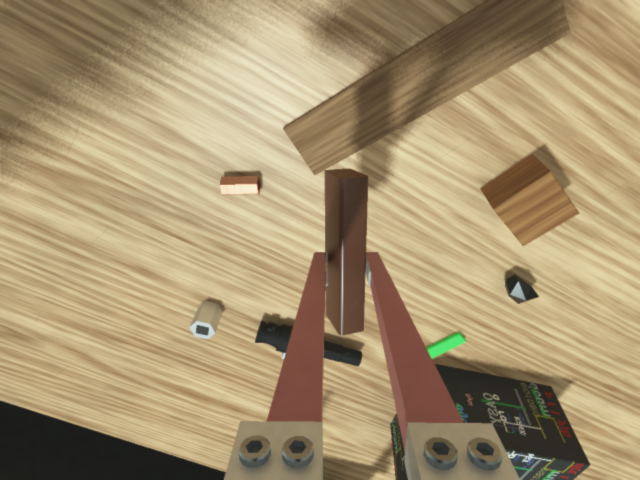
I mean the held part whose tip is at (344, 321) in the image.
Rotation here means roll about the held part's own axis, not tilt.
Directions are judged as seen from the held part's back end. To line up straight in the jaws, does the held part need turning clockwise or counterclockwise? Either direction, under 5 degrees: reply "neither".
Clockwise
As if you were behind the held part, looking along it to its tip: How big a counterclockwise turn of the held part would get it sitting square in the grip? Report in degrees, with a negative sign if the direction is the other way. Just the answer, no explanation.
-19.2
